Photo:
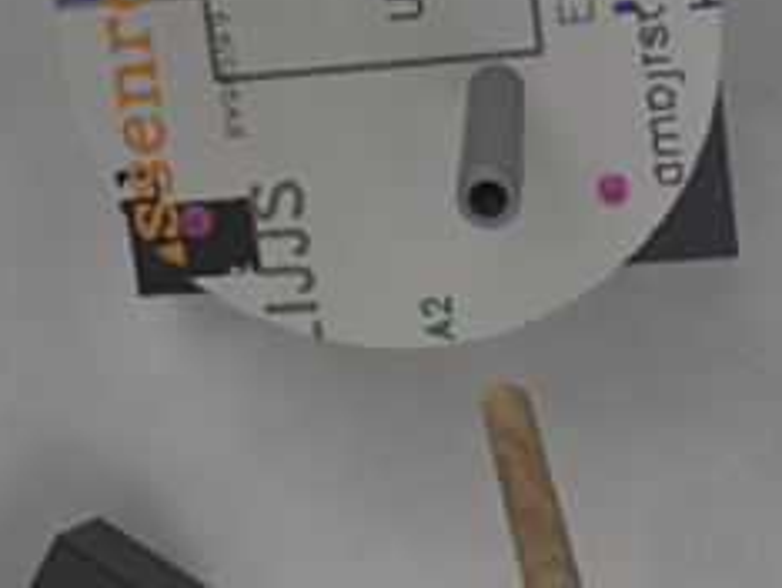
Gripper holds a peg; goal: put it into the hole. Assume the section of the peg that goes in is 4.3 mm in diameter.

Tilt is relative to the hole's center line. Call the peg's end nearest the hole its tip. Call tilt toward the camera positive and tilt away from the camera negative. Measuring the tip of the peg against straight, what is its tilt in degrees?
+6°

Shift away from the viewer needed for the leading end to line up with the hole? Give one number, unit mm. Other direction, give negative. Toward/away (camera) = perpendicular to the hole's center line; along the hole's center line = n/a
2.4

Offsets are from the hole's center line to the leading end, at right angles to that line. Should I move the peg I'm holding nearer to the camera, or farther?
I should move it farther.

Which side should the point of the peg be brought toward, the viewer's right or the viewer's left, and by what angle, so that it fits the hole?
The viewer's right, 10°

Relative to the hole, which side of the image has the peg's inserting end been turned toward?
Left

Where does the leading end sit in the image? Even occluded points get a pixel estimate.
[505, 401]

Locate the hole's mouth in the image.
[488, 199]

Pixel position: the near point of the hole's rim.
[489, 179]

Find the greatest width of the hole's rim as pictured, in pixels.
41 px

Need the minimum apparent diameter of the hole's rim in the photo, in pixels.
38 px

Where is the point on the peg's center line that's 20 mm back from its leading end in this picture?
[543, 548]

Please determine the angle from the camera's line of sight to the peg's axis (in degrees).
34°

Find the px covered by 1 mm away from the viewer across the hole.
8.4

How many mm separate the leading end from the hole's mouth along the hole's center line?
54.1 mm

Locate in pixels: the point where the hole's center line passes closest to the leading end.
[471, 423]

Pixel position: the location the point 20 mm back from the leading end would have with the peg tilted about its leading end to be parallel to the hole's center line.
[500, 521]

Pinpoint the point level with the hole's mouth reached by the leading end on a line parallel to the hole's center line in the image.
[514, 181]

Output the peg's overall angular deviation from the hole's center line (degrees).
11°
